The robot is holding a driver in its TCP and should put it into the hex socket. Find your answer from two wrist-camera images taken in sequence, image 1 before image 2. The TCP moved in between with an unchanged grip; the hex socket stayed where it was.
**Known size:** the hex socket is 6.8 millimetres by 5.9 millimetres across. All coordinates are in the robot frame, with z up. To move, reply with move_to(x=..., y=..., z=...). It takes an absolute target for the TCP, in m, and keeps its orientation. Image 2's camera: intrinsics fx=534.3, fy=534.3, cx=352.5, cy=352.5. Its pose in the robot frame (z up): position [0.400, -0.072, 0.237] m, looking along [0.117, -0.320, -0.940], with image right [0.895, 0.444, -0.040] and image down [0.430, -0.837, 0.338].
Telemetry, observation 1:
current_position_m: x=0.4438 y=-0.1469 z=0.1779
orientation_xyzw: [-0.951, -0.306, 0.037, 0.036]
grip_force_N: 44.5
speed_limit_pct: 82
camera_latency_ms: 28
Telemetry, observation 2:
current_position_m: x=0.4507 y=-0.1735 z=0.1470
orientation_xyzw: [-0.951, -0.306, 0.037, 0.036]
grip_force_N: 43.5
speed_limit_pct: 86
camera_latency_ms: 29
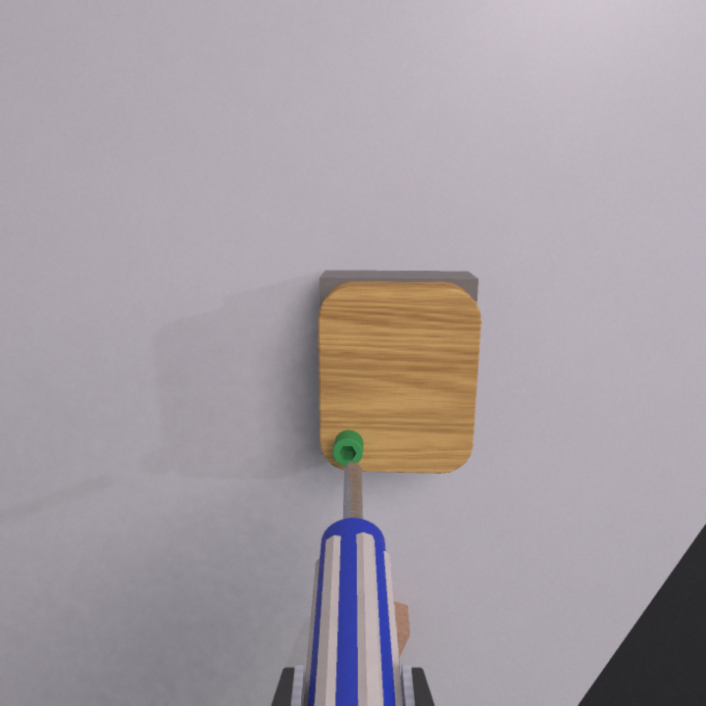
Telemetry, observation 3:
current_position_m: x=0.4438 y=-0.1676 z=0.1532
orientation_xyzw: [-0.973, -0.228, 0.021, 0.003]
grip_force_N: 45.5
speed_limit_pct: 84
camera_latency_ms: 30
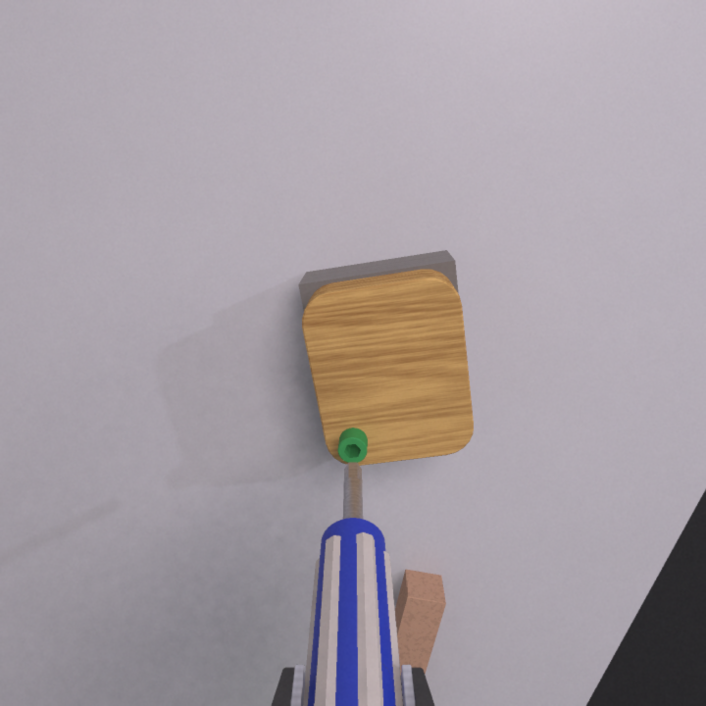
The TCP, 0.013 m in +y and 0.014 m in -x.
move_to(x=0.4298, y=-0.1546, z=0.1532)
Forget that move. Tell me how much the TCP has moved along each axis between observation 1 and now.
x=0.0000 y=-0.0207 z=-0.0247
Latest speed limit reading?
84%
